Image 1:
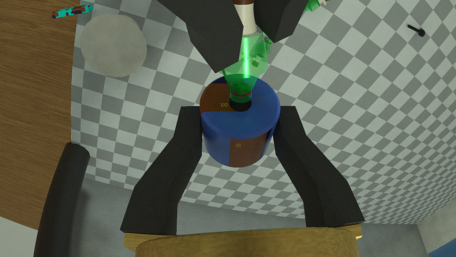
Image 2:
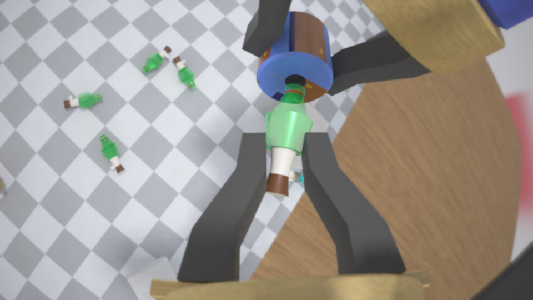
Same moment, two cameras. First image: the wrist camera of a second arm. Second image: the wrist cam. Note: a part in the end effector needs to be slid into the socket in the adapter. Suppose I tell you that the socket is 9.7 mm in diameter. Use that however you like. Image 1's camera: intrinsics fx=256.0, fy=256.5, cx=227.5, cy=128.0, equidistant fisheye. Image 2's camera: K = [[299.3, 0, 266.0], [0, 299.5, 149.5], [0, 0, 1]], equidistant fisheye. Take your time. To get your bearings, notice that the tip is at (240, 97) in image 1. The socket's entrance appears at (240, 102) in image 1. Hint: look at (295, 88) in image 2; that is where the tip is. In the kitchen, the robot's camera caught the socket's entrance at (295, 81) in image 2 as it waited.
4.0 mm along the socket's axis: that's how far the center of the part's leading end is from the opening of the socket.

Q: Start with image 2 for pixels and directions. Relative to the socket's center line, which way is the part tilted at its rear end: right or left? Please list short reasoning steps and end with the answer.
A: Tip at (295, 88)
30 mm back along its center line: (283, 149)
If it were straight, that would be at (294, 143)
The difference has a component of 10.6 px left
At about 2.36 px/mm, that's 10.6 / 2.36 = 4.5 mm
Its rear end leans asin(4.5 / 30) = 9° that way, so its tip points right
Answer: Left
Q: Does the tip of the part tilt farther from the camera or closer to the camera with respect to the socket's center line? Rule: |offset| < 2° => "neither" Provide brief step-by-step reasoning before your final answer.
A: If it were straight, the part would be seen about 49° from end-on
It's seen about 65° from end-on
Its rear end leans 65 - 49 = 16° farther from the camera, so its tip points closer to the camera
Answer: Closer
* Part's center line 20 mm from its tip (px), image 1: (241, 55)
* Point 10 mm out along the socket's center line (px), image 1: (241, 88)
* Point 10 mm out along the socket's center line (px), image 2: (295, 98)
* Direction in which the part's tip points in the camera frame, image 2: [0.20, -0.96, 0.22]
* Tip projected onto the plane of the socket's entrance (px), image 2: (295, 81)
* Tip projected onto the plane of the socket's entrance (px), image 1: (240, 102)
